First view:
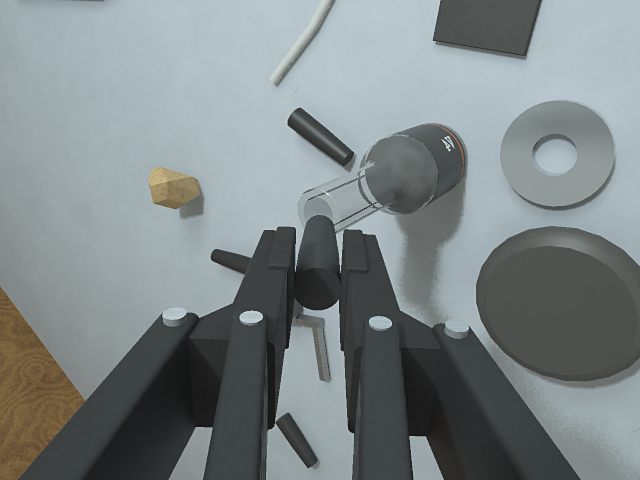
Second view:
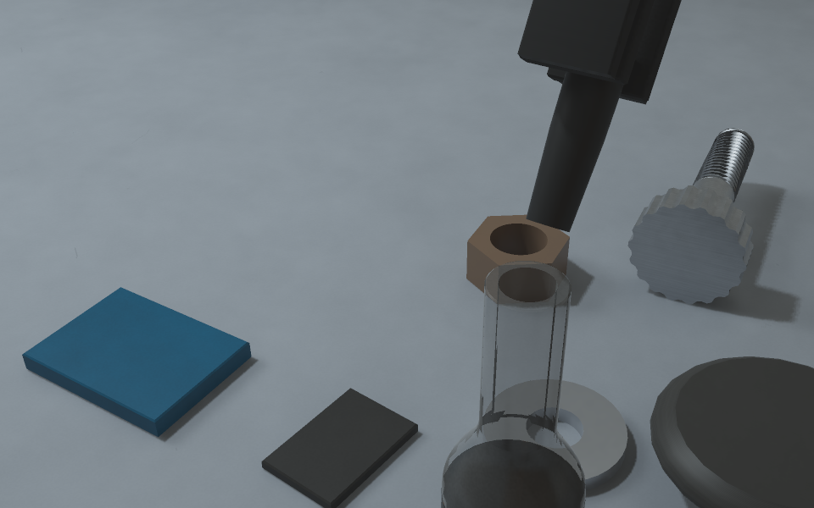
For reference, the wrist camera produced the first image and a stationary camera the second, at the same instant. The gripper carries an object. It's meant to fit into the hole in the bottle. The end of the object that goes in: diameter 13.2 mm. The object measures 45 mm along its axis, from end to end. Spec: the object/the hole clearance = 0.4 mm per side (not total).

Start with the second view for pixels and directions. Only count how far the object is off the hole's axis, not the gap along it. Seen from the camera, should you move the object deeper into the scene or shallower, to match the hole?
Shallower

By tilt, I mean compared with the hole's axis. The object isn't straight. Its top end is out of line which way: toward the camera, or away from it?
away

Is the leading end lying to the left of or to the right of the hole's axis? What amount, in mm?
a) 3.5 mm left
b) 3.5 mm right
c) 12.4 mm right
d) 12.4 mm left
b

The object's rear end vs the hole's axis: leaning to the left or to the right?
Right

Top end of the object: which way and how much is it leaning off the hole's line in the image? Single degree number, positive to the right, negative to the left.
13.1°
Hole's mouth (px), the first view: (317, 214)
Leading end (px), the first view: (319, 228)
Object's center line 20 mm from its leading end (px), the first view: (318, 252)
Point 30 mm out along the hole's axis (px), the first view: (268, 238)
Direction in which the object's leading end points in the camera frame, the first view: [0.02, -0.40, 0.91]
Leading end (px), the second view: (547, 225)
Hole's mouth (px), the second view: (527, 284)
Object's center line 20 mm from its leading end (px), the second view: (573, 144)
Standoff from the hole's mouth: 11.7 mm
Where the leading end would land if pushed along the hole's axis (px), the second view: (544, 265)
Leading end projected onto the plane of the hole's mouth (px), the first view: (337, 219)

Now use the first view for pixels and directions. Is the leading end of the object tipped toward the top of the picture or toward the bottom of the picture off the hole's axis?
Up

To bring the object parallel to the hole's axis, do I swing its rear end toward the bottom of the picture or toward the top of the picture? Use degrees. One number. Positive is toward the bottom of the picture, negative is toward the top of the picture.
-18.9

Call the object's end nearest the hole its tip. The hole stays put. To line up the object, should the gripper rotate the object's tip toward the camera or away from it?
Rotate the tip 28.2° toward the camera.

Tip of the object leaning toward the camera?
No
